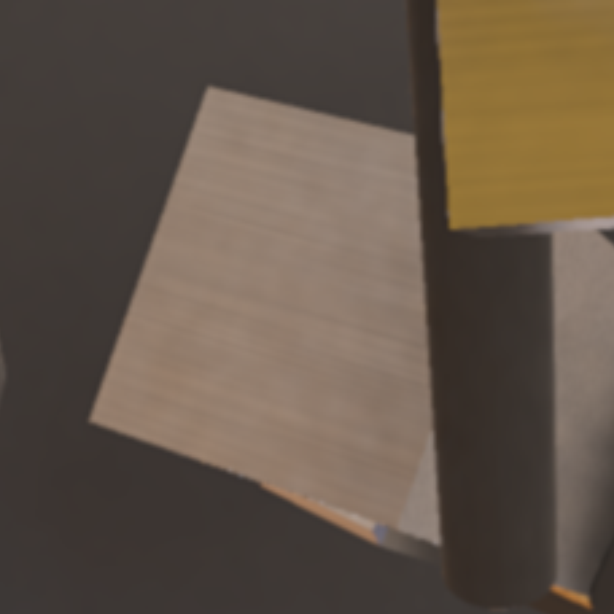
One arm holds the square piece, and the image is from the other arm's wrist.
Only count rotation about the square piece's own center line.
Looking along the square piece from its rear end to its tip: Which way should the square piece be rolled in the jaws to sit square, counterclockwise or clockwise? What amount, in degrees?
counterclockwise, 7°
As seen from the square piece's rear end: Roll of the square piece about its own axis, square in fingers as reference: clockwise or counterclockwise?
clockwise
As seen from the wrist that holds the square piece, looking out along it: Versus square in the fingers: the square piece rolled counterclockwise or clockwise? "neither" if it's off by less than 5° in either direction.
clockwise
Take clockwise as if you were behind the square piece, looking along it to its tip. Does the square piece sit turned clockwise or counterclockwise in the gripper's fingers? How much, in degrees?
clockwise, 7°
